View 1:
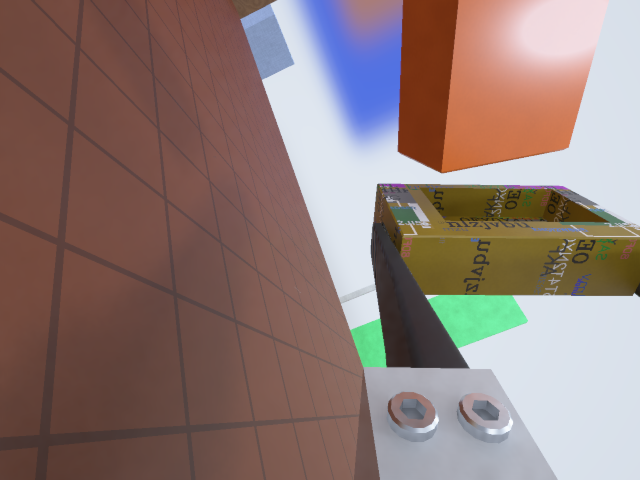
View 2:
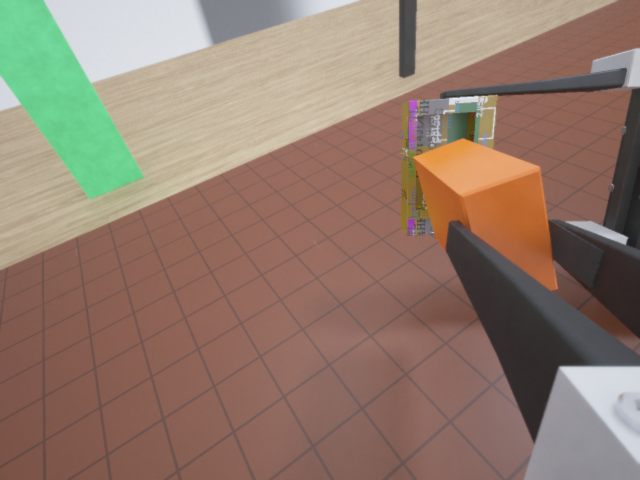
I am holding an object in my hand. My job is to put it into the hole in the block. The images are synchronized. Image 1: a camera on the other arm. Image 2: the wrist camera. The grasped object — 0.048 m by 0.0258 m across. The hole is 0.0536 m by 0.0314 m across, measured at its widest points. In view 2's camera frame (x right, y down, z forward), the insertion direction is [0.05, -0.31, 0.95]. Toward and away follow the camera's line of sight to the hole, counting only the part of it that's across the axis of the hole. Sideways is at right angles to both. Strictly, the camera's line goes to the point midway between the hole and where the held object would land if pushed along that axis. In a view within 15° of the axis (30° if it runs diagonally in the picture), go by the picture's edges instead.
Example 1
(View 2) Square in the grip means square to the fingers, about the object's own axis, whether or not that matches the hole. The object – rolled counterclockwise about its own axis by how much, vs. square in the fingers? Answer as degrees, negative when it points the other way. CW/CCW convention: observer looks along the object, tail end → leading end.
20
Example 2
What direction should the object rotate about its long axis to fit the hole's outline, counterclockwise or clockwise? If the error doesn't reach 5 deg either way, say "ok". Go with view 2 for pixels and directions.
Clockwise
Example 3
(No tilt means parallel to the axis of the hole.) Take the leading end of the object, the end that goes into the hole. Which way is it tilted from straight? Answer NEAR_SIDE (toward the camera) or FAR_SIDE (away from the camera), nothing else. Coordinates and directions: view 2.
NEAR_SIDE
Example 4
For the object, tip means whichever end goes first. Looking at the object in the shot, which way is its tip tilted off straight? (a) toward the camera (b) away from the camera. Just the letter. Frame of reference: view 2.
a
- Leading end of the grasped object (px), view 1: (479, 152)
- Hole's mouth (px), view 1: (504, 203)
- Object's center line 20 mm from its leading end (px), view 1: (488, 88)
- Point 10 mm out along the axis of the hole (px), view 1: (512, 176)
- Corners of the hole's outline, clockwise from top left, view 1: (419, 187), (551, 189), (610, 222), (445, 220)
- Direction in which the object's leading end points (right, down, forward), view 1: [0.07, 0.87, 0.49]
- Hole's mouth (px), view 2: (444, 163)
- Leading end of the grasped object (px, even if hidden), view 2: (448, 190)
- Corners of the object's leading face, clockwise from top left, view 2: (414, 157), (461, 140), (479, 221), (436, 235)
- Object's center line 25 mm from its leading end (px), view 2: (464, 204)
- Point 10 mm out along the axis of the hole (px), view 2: (449, 165)
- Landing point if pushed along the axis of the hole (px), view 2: (439, 185)
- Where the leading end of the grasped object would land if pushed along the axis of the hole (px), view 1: (468, 200)
